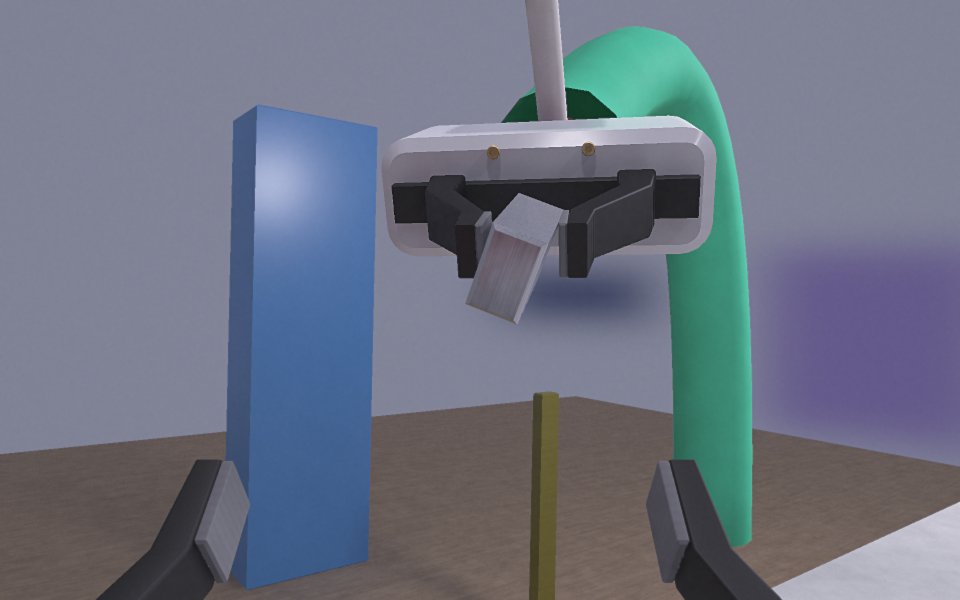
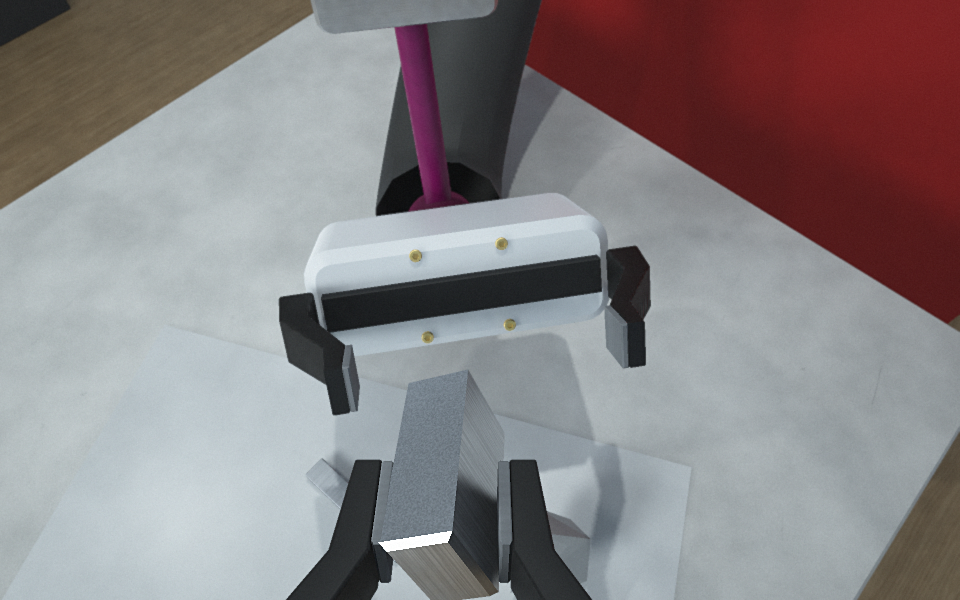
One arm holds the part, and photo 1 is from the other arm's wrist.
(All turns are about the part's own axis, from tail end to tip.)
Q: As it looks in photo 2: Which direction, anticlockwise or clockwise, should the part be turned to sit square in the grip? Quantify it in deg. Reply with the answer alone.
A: 22 deg clockwise

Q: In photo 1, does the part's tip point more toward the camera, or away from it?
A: toward

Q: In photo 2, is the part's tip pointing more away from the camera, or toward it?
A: away

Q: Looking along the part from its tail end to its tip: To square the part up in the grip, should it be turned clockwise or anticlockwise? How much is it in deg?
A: 22 deg clockwise

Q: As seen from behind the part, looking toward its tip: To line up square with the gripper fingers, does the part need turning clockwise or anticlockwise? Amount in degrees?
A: 22 deg clockwise
